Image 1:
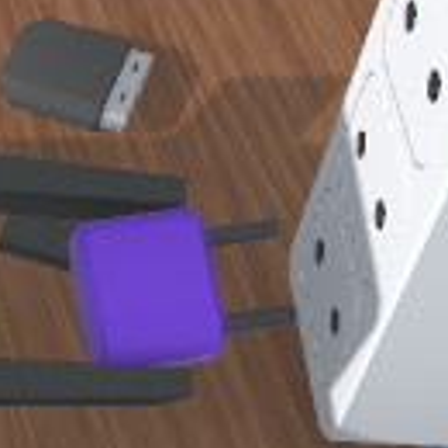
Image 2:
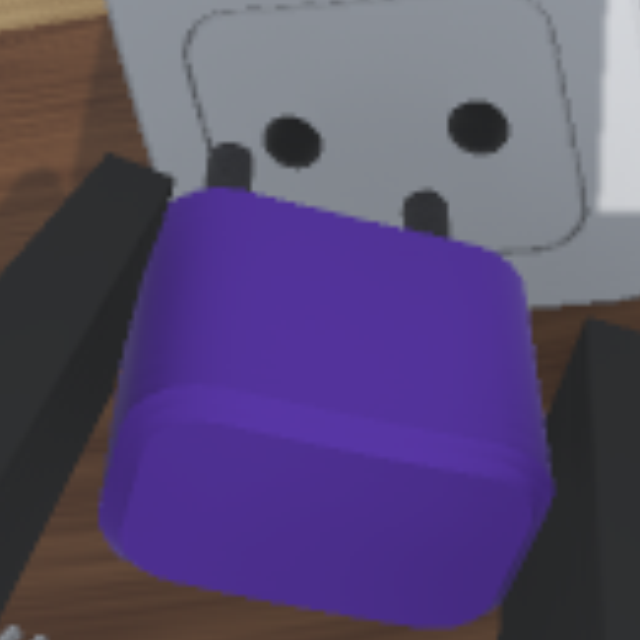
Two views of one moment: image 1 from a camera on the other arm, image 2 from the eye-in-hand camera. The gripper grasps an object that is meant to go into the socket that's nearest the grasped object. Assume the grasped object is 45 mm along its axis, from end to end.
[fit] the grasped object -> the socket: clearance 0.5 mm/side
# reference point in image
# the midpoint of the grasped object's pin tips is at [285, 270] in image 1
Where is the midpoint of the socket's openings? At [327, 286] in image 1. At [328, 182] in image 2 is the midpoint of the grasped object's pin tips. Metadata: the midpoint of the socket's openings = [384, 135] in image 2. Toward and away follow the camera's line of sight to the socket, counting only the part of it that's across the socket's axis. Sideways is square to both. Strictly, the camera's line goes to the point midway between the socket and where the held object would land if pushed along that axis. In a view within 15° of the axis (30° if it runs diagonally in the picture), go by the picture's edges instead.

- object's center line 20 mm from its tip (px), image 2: [326, 317]
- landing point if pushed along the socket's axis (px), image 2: [346, 139]
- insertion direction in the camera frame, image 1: [1.00, 0.06, 0.00]
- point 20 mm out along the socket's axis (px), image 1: [235, 280]
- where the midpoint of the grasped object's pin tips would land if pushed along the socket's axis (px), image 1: [323, 272]
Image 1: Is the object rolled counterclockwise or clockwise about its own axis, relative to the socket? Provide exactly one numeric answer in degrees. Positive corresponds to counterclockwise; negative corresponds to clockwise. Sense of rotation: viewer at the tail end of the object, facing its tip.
-29
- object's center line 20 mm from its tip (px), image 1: [196, 283]
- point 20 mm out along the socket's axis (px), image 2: [342, 245]
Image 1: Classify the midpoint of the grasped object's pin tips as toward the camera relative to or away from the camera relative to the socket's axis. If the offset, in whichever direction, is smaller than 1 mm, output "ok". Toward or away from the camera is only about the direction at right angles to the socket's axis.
away
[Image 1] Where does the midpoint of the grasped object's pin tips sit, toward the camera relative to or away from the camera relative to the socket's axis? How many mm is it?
away, 2.5 mm
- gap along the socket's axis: 8.4 mm
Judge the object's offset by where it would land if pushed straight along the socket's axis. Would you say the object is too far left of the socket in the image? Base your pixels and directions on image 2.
Yes
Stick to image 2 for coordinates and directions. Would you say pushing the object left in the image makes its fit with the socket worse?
Yes
